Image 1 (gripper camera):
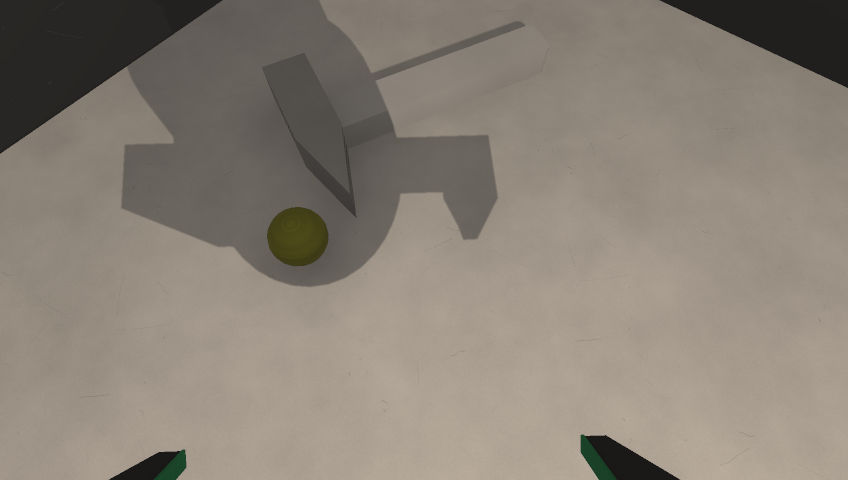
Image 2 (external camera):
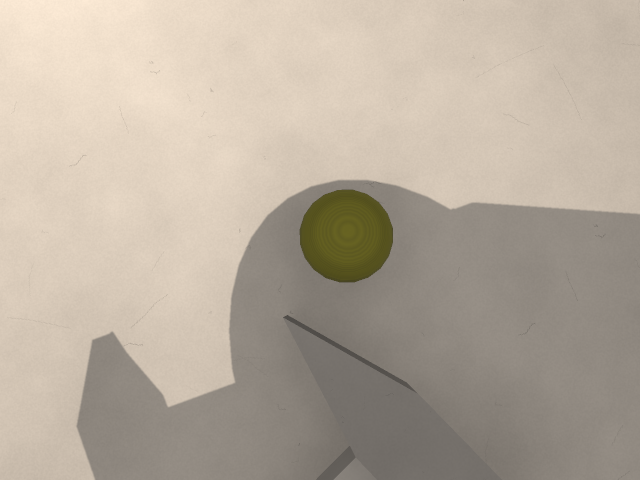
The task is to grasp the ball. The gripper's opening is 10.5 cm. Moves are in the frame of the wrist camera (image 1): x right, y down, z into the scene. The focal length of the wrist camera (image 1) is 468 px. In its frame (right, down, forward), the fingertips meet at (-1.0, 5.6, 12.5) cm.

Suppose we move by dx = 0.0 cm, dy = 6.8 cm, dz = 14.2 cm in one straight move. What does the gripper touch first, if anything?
The table

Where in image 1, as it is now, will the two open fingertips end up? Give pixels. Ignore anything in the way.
(312, 461) and (496, 454)
